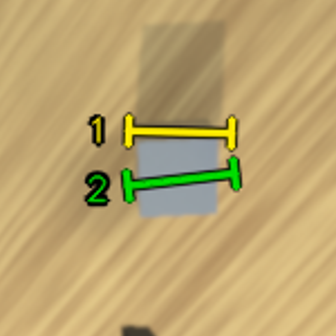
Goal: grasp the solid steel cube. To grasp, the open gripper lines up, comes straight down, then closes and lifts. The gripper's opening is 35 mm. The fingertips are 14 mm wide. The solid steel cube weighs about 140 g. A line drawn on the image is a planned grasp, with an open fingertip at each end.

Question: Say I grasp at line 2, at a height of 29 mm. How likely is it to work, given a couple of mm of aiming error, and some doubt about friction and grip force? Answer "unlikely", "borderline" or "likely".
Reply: unlikely
